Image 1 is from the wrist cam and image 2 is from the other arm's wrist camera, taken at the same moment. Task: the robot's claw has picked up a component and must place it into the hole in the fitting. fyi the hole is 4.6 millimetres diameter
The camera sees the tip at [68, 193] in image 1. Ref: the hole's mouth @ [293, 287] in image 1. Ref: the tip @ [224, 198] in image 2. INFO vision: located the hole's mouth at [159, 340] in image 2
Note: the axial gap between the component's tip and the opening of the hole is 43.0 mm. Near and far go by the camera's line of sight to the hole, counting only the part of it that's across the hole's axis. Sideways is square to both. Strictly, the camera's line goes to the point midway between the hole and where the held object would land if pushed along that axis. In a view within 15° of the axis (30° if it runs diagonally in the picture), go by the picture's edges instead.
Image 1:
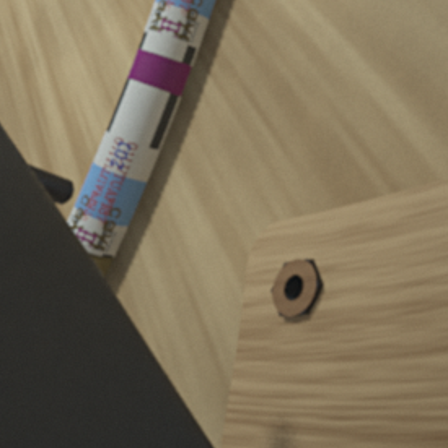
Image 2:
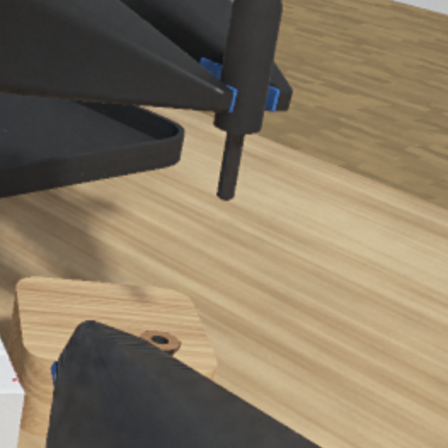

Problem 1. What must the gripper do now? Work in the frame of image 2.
Tilt the component's back end 4 degrees to the far side, pivoting on its tip. Move the component 8.2 mm left and 7.1 mm to the far side. Then push it straight in.
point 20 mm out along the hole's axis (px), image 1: [206, 274]
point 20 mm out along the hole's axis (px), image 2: [173, 268]
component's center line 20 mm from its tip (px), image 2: [238, 117]
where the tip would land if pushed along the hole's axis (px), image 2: [191, 360]
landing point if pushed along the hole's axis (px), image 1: [272, 240]
